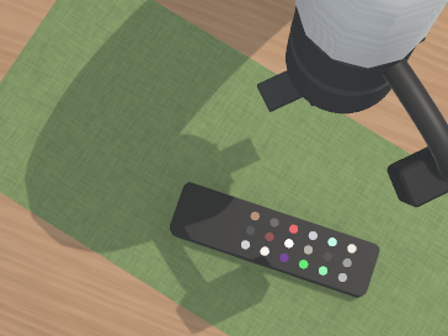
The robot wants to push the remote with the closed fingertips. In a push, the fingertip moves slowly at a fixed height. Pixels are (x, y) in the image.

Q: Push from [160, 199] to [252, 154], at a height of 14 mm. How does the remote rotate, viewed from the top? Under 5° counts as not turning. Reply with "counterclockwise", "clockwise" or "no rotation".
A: clockwise
